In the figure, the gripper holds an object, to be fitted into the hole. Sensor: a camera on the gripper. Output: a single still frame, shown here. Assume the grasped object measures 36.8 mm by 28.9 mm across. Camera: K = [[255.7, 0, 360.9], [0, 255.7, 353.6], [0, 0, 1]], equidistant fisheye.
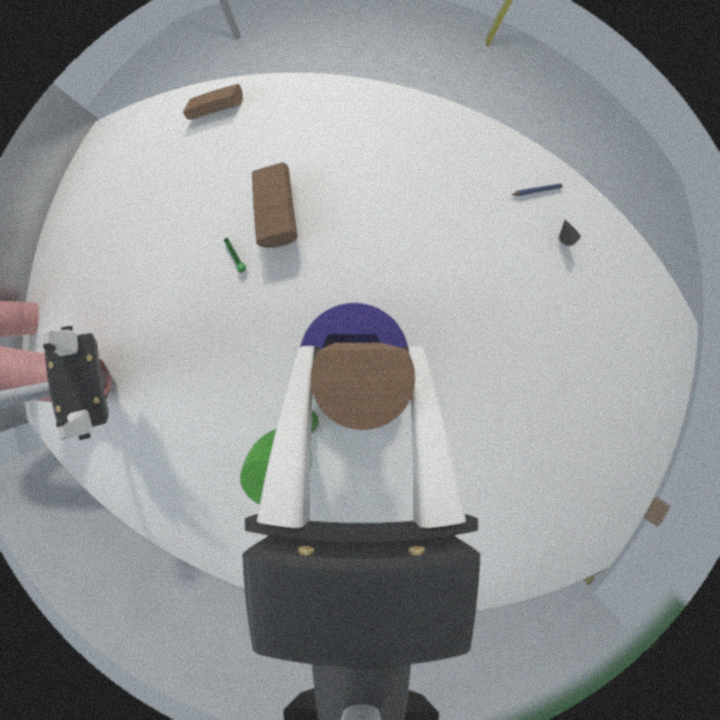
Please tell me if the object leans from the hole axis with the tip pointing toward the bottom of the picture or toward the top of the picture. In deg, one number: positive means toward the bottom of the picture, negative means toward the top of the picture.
0
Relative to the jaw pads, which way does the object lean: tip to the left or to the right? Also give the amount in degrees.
left, 2°
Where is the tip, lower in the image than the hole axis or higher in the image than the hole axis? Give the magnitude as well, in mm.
lower, 3.2 mm
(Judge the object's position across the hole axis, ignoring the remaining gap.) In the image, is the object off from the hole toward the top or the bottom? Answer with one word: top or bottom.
bottom
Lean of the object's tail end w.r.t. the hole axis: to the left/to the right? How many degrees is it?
0°
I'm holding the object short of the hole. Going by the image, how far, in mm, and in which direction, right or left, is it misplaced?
4.1 mm, right
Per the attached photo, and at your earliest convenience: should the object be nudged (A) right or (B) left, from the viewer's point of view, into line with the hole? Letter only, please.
B
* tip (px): (358, 359)
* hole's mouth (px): (352, 352)
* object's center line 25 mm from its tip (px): (359, 363)
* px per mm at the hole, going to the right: 1.5
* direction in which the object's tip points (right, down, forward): [-0.03, -0.07, 1.00]
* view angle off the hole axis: 4°
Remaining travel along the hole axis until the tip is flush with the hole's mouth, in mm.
Hard to tell when looking along the axis: roughly 5 to 24 mm. A side view would help.
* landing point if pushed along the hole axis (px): (358, 357)
